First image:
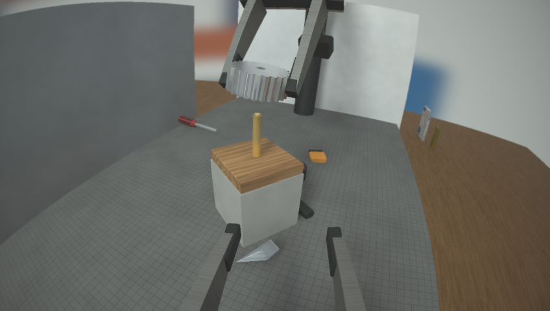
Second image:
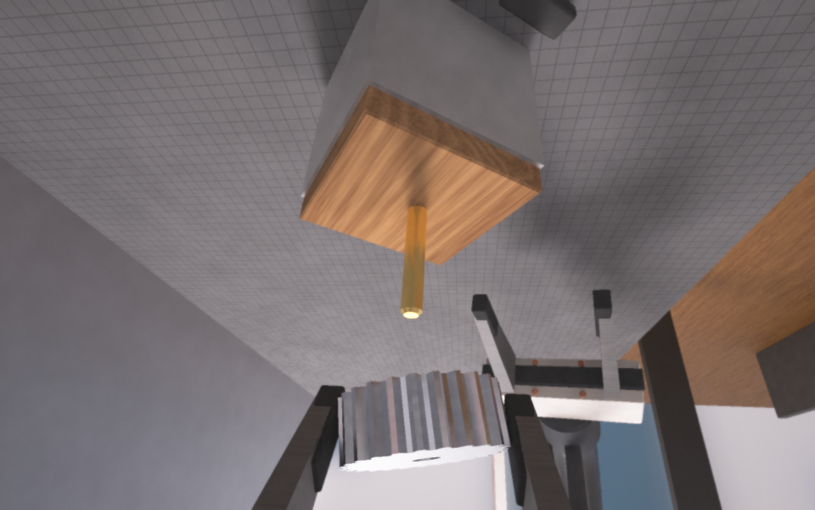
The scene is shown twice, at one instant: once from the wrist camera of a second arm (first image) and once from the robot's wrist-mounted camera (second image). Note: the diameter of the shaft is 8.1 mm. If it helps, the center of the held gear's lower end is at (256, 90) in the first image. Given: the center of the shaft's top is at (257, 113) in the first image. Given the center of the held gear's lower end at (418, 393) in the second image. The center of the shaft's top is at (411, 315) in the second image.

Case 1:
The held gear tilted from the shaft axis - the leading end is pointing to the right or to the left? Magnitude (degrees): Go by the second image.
10° left
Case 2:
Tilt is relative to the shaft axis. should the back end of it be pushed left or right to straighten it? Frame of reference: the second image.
left
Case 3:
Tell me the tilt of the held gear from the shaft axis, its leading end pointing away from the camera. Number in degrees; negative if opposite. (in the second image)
0
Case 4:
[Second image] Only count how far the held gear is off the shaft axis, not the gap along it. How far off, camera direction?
9.1 mm too far from the camera.
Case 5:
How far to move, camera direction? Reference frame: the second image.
9.1 mm toward the camera.
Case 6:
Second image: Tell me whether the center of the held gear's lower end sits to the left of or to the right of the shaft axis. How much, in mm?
4.1 mm right
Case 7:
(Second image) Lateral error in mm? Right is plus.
4.1 mm
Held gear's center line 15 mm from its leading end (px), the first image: (259, 74)
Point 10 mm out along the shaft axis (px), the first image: (257, 103)
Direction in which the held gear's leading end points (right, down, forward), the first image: [-0.20, 0.82, 0.53]
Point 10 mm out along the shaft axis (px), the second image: (409, 342)
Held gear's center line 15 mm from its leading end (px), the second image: (424, 440)
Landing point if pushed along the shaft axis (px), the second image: (421, 325)
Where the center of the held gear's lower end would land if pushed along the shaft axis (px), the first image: (255, 117)
